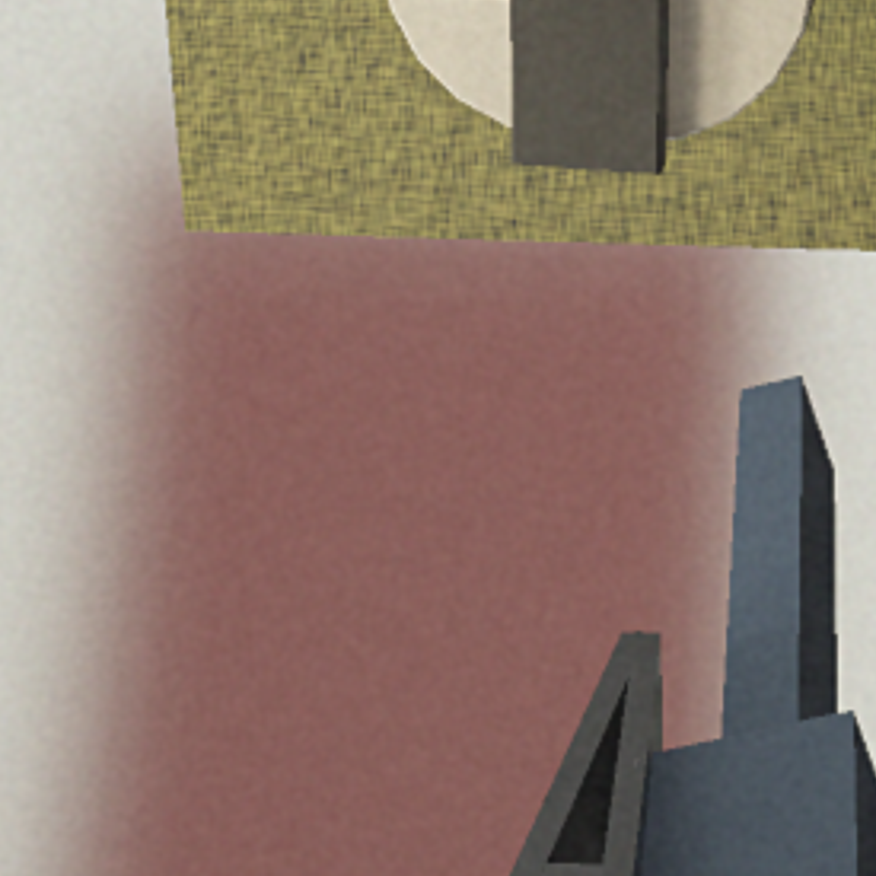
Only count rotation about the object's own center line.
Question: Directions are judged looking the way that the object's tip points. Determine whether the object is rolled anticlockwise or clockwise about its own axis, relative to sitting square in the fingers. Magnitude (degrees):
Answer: 17 deg anticlockwise
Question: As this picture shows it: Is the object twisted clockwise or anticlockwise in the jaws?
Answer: anticlockwise
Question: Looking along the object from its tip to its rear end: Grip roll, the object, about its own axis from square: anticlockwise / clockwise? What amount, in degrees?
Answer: 17 deg clockwise
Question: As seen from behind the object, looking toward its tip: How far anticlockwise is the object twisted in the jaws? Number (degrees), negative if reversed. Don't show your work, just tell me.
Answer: 17
